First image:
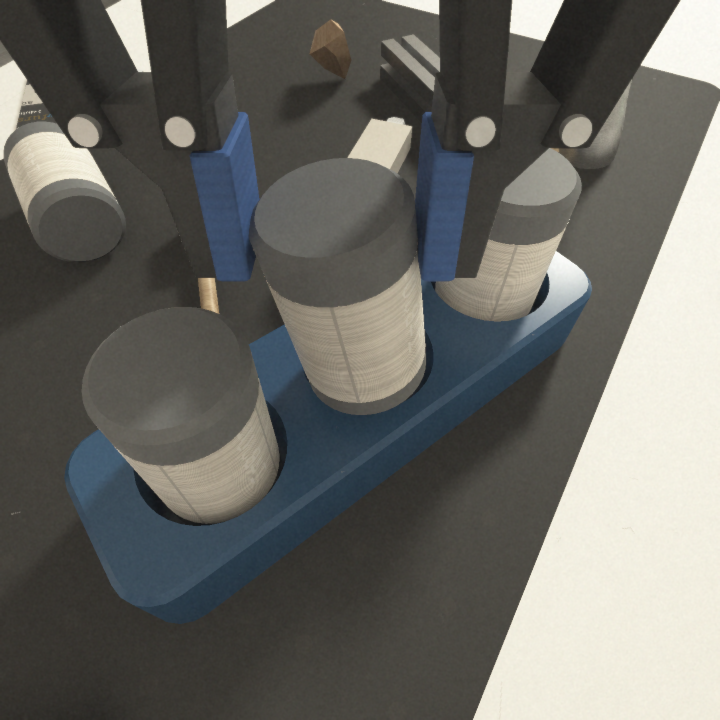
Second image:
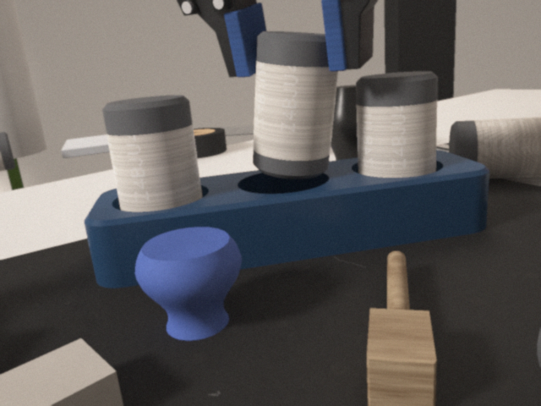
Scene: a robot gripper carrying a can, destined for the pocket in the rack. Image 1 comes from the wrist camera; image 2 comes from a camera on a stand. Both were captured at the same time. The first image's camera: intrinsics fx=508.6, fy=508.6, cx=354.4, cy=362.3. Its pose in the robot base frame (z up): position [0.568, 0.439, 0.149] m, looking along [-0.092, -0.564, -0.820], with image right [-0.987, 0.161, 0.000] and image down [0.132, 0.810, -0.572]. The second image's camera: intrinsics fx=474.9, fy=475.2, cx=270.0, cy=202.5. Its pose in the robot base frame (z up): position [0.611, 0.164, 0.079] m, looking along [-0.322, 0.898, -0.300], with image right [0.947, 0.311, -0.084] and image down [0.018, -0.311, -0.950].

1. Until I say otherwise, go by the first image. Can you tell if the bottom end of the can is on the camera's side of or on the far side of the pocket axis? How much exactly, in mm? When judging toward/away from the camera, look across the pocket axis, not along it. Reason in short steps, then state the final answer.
The first image: lower end at (366, 366), pocket at (366, 352)
The second image: lower end at (290, 168), pocket at (283, 180)
Let g be the gap along the axis, d the offset away from the first image's camera, and s the offset to the right in the first image
s ≈ 0.2 mm
In the first image it looks -4.0 mm out along the axis: 0.59 g + 0.81 d = -4.0
In the second image it looks 5.2 mm out along the axis: 0.97 g - 0.22 d + 0.13 s = 5.2
Solving: g = 3.6 mm, d = -7.6 mm
Answer: Camera's side, 7.6 mm

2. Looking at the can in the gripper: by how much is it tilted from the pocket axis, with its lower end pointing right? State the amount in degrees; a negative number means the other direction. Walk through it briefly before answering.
Lower end at (366, 366)
50 mm back along its center line: (333, 228)
If it were straight, that would be at (371, 226)
The difference has a component of 37.8 px left
At about 4.94 px/mm, that's 37.8 / 4.94 = 7.7 mm
Its top leans asin(7.7 / 50) = 9° that way, so its lower end points right
Answer: +9
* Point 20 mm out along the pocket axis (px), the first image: (368, 307)
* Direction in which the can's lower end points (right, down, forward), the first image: [0.15, 0.57, 0.81]
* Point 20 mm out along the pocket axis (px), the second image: (279, 134)
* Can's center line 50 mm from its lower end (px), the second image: (298, 49)
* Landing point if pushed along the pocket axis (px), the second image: (290, 176)
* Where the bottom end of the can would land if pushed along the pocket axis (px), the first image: (366, 373)

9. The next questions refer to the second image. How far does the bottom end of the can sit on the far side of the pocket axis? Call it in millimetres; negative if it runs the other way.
+6.7

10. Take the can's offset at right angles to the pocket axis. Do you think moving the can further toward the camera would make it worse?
No
